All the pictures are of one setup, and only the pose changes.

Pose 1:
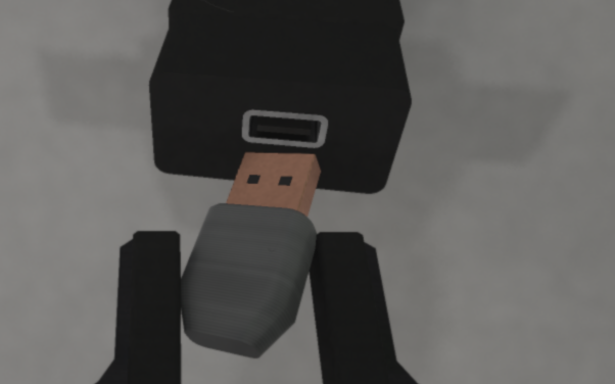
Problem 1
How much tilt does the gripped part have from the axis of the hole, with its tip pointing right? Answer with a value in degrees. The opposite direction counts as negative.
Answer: 12

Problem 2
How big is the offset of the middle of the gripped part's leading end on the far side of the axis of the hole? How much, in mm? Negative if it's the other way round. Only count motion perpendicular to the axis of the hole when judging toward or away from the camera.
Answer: -2

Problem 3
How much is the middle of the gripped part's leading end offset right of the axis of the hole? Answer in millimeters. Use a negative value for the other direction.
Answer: 0

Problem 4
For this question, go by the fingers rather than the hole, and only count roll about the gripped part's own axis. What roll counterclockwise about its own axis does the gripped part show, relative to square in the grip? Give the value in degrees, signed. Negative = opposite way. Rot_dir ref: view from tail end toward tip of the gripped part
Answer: 25

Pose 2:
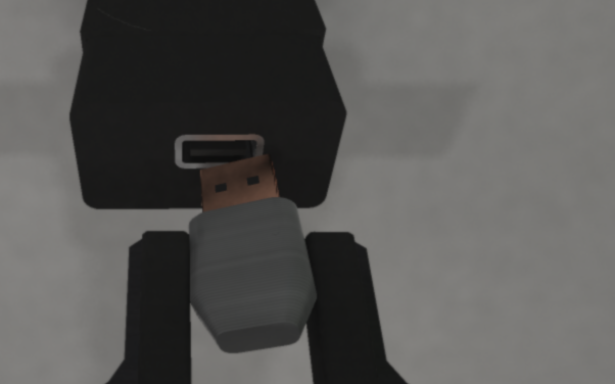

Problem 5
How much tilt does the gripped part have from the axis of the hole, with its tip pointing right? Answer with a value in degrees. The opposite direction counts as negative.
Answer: 0

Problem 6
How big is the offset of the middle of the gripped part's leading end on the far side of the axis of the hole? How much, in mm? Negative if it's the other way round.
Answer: 3

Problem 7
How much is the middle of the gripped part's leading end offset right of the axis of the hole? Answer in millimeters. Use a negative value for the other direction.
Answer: 3

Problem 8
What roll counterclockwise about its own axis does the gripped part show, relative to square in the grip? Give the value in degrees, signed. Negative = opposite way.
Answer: 18

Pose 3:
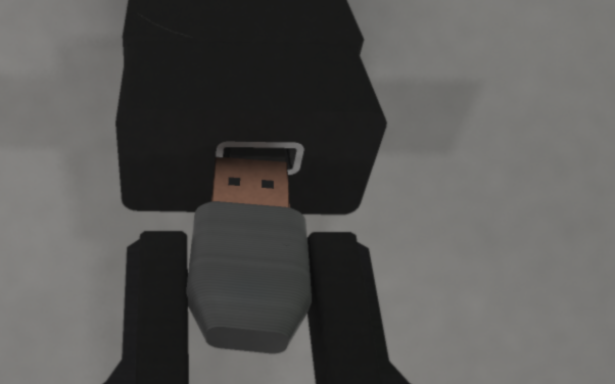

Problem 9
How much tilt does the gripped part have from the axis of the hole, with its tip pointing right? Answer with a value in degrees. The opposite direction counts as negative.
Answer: 5

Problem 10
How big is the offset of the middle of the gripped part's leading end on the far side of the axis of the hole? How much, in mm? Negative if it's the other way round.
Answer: -1

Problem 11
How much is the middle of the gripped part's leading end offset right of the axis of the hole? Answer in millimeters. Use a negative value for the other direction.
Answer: -2

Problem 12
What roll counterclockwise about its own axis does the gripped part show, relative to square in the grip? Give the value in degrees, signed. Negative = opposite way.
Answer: 0

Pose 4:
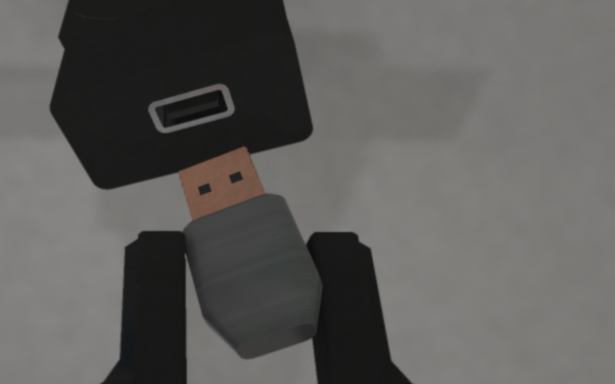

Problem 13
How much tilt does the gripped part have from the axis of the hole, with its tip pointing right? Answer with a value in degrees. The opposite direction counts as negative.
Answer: -11

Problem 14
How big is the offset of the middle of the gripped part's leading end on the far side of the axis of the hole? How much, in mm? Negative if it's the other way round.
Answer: 3

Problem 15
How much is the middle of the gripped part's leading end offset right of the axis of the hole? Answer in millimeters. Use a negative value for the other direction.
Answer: 3

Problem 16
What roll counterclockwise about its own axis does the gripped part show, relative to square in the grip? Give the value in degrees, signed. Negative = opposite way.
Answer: 19

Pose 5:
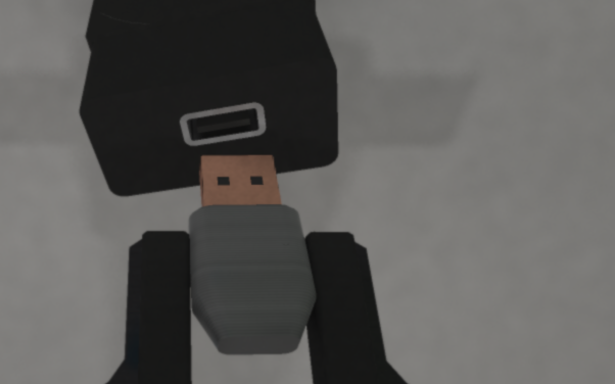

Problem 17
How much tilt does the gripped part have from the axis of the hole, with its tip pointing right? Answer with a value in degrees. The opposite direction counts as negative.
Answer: 0

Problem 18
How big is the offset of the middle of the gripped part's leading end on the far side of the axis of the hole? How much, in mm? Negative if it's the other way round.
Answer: 1

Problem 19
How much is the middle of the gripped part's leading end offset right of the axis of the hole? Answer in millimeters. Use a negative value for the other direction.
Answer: 1

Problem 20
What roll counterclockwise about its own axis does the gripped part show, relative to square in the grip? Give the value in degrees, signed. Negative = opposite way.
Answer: 0
